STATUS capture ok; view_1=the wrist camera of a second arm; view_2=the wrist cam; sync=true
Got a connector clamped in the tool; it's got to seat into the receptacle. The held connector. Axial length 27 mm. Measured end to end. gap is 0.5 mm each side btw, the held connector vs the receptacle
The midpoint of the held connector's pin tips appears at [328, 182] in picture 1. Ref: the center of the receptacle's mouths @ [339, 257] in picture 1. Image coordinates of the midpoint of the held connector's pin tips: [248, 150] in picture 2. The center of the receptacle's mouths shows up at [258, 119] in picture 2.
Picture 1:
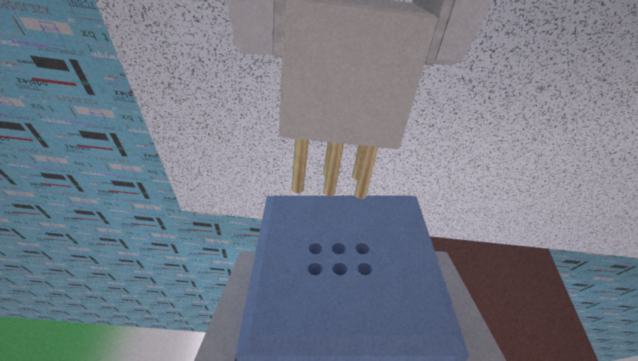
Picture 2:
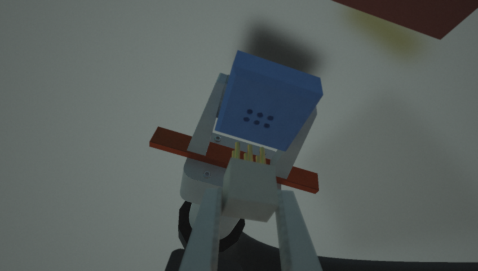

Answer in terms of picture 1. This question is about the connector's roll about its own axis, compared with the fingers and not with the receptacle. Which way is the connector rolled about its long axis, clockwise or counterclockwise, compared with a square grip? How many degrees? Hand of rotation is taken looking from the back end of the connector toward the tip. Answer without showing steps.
Clockwise, 14°
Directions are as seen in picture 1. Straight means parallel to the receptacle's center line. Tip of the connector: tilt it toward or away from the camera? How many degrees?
Away, 5°
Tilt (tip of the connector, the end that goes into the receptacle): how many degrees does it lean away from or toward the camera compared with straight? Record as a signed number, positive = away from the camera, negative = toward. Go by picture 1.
-5°
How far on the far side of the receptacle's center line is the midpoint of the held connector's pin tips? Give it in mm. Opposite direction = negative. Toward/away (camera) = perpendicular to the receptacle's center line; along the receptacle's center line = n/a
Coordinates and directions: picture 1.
0
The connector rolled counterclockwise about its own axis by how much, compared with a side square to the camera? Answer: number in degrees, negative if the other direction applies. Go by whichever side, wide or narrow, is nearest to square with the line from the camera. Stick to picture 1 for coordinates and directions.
6
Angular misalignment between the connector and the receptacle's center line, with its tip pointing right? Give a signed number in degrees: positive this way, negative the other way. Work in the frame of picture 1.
-6
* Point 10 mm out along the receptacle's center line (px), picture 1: [341, 225]
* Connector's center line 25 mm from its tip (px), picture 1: [354, 17]
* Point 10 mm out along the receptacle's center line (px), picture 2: [256, 134]
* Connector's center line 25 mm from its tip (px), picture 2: [249, 205]
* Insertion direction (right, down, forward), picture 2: [0.14, -0.70, 0.70]
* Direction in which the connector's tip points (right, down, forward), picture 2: [0.01, -0.67, 0.74]
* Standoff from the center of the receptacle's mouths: 21 mm
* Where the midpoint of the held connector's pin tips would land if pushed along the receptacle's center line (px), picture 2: [253, 117]
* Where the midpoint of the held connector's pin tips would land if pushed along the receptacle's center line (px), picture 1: [327, 256]
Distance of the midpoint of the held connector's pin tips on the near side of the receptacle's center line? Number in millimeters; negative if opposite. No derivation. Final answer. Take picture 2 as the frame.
1
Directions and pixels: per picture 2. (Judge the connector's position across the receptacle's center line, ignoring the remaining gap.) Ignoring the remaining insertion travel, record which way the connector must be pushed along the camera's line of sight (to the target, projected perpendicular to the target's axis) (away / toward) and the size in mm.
Away, 1 mm
